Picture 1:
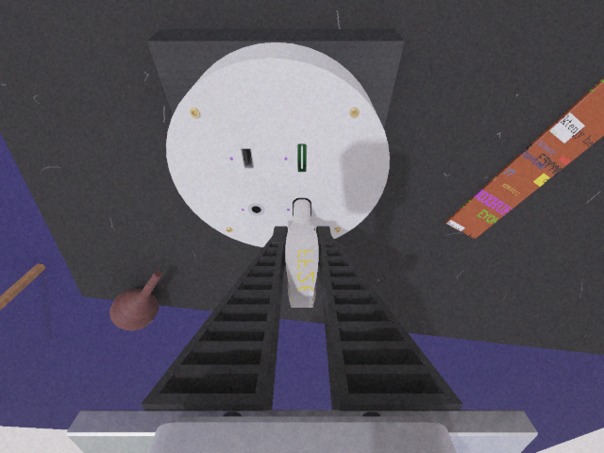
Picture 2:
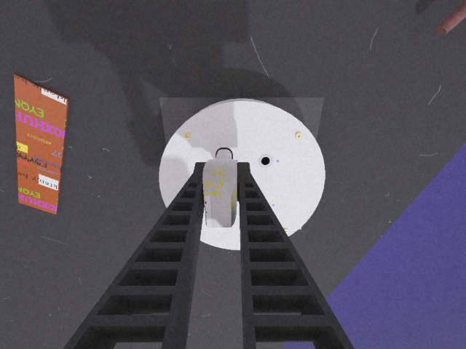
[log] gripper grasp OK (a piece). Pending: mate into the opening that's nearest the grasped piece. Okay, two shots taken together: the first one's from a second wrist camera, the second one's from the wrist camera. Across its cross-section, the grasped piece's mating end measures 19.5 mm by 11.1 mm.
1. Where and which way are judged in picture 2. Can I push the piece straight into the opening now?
Yes. It's lined up and straight, so slide it straight in.
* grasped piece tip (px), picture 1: (301, 209)
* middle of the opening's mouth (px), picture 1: (301, 209)
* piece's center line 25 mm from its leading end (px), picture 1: (301, 236)
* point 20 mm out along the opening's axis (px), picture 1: (301, 230)
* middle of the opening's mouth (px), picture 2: (224, 161)
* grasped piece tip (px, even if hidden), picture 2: (224, 161)
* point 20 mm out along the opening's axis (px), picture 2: (223, 171)
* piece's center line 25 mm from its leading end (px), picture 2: (222, 174)
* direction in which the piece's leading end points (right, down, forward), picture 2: [0.00, -0.41, 0.91]
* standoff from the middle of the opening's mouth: 0.2 mm
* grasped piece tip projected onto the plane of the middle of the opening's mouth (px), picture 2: (224, 161)
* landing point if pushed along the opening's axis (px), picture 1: (301, 209)

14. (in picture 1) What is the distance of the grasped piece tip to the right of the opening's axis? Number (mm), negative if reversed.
0.0
